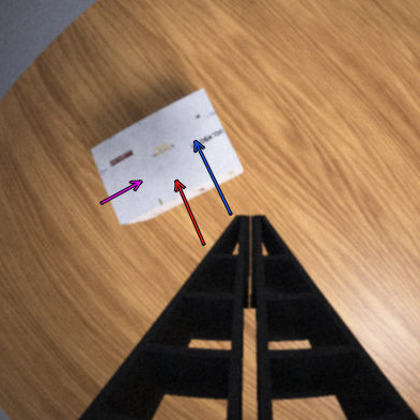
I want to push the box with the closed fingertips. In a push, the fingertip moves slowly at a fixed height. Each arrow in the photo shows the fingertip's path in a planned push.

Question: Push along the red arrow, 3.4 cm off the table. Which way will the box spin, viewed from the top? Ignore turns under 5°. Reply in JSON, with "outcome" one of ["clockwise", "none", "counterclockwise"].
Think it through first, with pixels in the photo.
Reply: The push goes from [203, 244] to [176, 181].
In the photo, it goes mostly up.
The center of mass is at [171, 161].
The push's line passes through the center of mass.
Pushing up, through the center of mass, slides it with almost no turn.
Answer: {"outcome": "none"}
